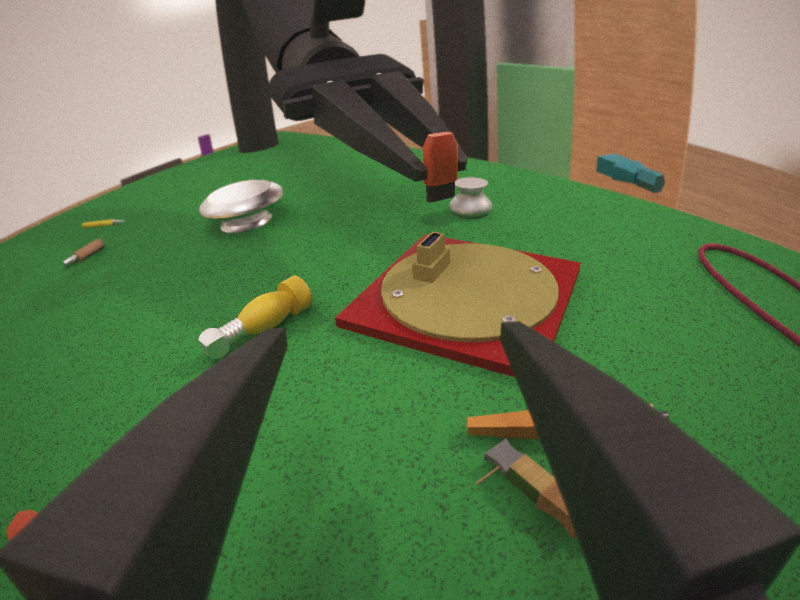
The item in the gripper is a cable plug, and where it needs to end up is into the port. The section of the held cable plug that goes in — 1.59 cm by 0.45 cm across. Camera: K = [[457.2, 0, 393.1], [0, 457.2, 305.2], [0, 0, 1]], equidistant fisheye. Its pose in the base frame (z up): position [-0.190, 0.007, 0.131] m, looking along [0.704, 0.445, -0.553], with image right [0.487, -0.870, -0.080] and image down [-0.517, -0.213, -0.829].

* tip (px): [440, 198]
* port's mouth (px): [430, 239]
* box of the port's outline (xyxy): [421, 233, 439, 246]
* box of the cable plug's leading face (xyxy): [426, 194, 454, 202]
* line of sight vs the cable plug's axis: 68.7°
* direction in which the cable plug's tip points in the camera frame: [0.05, 0.82, 0.57]
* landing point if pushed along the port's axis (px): [442, 237]
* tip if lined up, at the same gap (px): [428, 200]
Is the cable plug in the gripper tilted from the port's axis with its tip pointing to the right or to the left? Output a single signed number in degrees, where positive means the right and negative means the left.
-1.9
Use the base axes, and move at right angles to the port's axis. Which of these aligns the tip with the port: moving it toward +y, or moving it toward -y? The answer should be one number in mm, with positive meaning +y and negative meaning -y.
+4.7
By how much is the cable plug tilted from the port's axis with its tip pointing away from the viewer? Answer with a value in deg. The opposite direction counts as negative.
+0.7
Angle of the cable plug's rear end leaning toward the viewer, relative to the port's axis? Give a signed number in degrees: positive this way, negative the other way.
+0.7
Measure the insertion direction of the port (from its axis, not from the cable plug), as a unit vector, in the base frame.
[0.00, 0.00, -1.00]
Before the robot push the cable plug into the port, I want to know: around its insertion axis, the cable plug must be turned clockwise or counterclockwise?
Counterclockwise
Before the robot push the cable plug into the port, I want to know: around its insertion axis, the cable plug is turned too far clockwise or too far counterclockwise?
Too far clockwise
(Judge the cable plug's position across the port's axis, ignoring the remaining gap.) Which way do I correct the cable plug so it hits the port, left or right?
left
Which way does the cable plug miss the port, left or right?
right
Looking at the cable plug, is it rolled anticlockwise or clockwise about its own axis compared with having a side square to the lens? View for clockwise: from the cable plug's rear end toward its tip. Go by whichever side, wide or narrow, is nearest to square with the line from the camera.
anticlockwise
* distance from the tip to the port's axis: 6.2 mm
